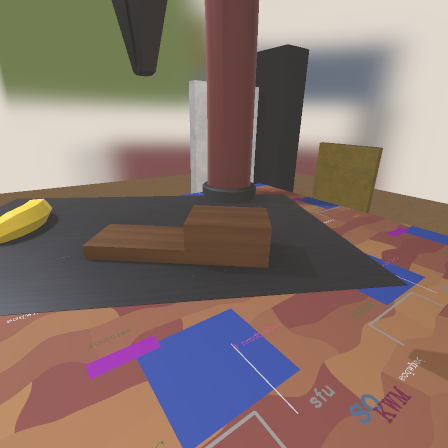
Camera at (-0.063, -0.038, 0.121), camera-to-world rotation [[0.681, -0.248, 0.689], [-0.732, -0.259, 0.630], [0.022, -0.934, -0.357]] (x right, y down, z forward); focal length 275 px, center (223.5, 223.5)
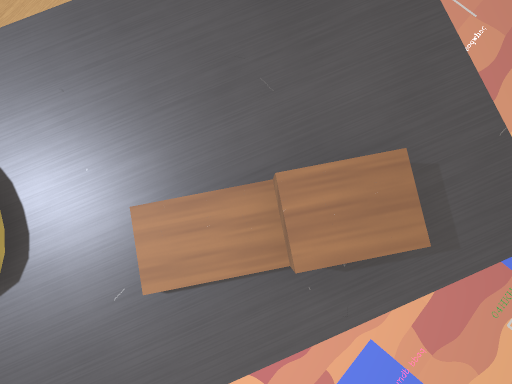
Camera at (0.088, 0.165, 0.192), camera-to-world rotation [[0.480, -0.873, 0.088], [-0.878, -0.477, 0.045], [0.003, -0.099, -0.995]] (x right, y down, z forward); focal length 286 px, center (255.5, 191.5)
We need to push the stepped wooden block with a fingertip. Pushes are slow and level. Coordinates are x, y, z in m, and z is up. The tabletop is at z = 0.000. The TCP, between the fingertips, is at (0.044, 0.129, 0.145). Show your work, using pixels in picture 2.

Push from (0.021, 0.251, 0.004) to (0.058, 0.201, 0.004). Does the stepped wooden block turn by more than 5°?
Center of mass: (300, 218)
Path: (88, 247) to (184, 233)
Looking along the push, its line passes 0.001 m left of the center of mass.
That leaves almost no lever to turn it.
Answer: No.
